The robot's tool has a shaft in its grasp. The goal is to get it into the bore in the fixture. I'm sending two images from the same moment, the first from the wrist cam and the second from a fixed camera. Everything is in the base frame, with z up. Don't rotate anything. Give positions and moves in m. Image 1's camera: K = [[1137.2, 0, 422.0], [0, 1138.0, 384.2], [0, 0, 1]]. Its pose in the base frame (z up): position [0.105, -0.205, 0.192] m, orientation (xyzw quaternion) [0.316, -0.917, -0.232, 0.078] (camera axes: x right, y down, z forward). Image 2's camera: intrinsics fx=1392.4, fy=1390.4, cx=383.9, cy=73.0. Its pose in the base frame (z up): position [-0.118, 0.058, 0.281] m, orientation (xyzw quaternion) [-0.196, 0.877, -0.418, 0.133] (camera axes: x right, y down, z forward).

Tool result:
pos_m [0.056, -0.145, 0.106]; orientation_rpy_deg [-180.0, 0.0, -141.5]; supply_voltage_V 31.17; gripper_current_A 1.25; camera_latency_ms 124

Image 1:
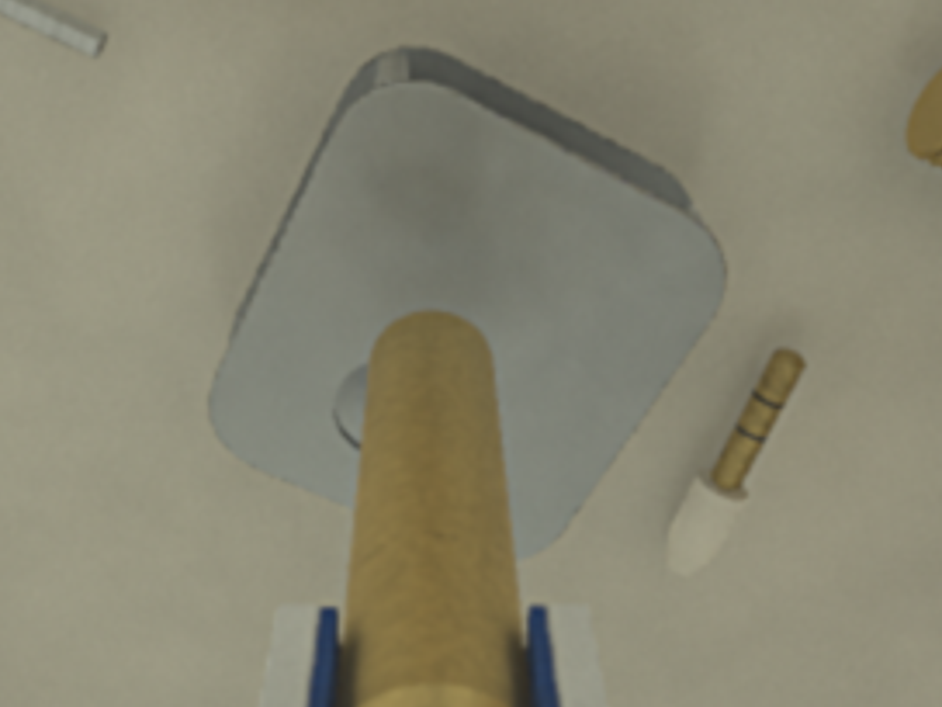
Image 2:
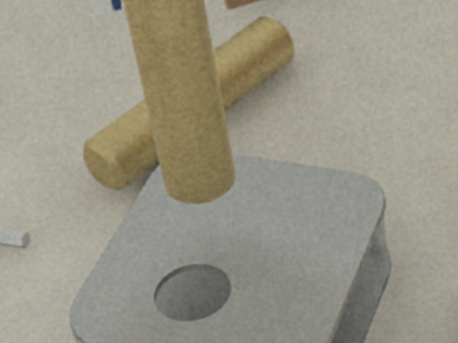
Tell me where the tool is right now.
[0.056, -0.145, 0.106]
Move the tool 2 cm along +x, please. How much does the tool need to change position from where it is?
[0.020, 0.000, 0.000]
